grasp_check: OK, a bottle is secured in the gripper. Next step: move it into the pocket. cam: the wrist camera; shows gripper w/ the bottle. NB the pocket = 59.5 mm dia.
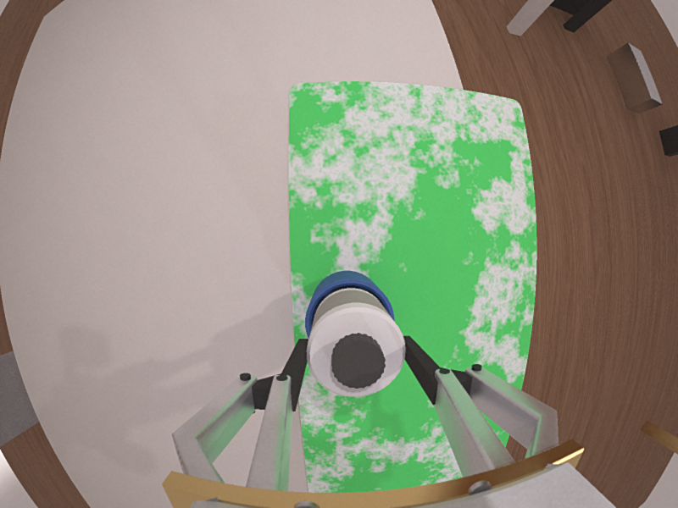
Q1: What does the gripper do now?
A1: It's lined up and straight, so guide it straight in.
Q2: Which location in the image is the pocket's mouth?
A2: (350, 323)
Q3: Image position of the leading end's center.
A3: (350, 323)
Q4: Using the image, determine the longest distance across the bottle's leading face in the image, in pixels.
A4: 67
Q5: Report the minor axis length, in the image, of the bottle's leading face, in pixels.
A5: 63
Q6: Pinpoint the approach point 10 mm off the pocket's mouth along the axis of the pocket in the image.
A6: (350, 327)
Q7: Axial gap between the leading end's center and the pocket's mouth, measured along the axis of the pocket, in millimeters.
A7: Can't tell exactly from this far: roughly 0 to 11 mm. A closer look would settle it.
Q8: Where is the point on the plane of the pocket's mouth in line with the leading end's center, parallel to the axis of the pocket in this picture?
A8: (350, 322)
